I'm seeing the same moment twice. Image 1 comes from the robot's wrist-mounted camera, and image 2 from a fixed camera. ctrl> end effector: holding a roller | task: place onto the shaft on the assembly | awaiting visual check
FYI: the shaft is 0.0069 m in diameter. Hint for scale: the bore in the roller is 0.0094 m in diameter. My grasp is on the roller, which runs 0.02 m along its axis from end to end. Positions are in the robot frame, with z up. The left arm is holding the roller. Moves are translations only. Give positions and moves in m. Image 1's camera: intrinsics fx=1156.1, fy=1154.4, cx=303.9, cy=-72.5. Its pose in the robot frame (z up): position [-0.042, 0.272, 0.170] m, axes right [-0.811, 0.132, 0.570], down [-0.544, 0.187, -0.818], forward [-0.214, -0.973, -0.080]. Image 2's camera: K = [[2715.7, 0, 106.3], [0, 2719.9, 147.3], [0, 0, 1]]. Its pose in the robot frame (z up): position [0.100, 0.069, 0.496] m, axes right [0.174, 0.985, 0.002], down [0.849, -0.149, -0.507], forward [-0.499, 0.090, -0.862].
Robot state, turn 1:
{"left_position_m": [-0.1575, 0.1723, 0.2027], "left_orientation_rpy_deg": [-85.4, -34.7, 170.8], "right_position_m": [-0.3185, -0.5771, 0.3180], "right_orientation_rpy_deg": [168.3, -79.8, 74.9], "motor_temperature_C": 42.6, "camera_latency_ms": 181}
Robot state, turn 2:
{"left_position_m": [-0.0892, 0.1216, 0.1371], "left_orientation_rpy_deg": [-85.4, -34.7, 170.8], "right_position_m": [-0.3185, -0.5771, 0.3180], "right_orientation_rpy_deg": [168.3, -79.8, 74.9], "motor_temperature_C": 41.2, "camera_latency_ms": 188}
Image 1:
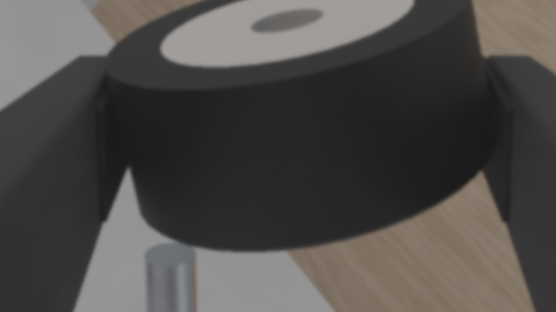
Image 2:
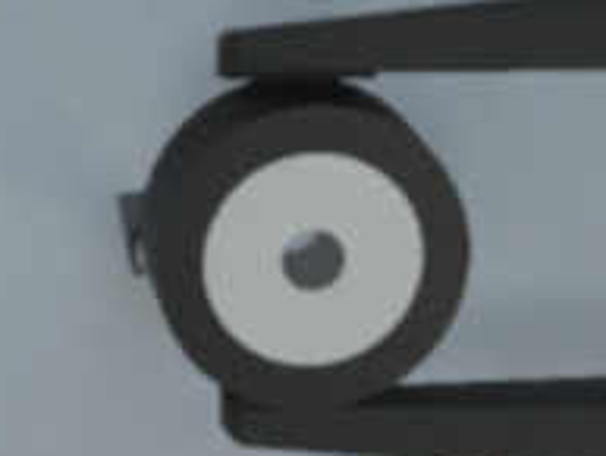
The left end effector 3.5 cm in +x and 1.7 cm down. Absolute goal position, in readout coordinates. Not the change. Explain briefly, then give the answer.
Now at [-0.0892, 0.1216, 0.1371]
Move by [0.0350, 0.0000, -0.0170]
x: -0.0892 + 0.0350 = -0.0542
y: 0.1216 + 0.0000 = 0.1216
z: 0.1371 - 0.0170 = 0.1201
So: [-0.0542, 0.1216, 0.1201]

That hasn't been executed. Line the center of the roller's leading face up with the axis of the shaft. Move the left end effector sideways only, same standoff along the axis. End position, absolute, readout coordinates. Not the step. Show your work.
Now at [-0.0892, 0.1216, 0.1371]
Move by [0.0156, -0.0057, -0.0109]
x: -0.0892 + 0.0156 = -0.0736
y: 0.1216 - 0.0057 = 0.1159
z: 0.1371 - 0.0109 = 0.1262
So: [-0.0736, 0.1159, 0.1262]
